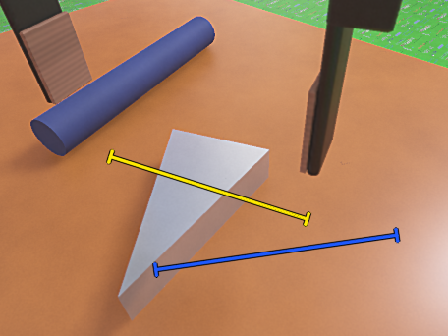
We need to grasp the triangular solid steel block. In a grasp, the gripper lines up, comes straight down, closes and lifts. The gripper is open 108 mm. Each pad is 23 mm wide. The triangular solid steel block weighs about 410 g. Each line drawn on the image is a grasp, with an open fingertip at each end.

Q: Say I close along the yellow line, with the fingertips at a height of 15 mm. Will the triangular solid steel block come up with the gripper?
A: Yes
